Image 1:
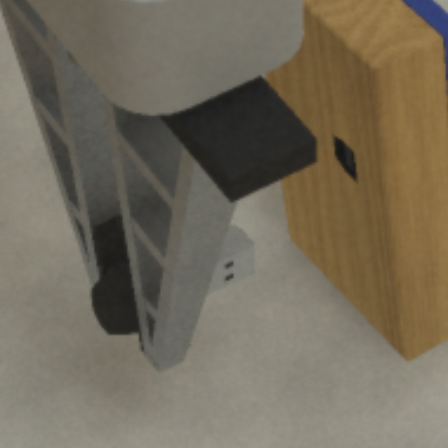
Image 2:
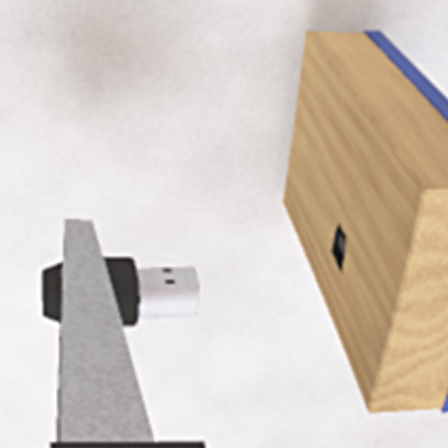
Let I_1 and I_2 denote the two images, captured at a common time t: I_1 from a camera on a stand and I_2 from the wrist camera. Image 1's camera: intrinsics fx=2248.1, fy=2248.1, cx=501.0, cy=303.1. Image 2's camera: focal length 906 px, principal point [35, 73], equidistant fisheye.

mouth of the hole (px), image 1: [345, 157]
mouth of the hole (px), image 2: [339, 246]
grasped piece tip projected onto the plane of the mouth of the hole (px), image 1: [372, 180]
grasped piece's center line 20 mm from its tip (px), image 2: [94, 292]
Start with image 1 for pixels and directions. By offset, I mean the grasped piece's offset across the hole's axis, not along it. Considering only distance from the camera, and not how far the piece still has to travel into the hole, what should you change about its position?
Move it farther from the camera
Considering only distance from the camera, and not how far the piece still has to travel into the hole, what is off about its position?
It is too close to the camera
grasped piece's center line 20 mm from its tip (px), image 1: [150, 289]
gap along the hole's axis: 28 mm
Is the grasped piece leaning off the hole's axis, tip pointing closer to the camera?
no
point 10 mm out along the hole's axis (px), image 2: [291, 246]
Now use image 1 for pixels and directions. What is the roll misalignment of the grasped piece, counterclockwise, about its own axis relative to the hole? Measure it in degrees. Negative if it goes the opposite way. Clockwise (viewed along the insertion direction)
-7
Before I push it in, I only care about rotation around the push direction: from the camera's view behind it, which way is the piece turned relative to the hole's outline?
Clockwise
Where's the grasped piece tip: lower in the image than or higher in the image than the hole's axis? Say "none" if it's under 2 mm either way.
lower
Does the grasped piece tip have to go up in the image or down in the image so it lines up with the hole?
up
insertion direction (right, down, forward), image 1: [0.81, -0.45, 0.38]
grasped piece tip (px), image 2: [195, 289]
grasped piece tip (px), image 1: [245, 246]
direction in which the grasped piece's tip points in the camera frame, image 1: [0.81, -0.40, 0.44]
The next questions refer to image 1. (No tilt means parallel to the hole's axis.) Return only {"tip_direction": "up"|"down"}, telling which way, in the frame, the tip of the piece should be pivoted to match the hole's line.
{"tip_direction": "up"}
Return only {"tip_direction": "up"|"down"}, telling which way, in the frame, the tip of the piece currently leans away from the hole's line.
{"tip_direction": "down"}
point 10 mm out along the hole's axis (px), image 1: [301, 179]
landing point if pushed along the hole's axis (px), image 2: [332, 289]
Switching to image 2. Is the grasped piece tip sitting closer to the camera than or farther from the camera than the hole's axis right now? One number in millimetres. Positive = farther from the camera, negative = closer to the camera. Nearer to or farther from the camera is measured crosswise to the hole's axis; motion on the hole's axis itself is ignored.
+4
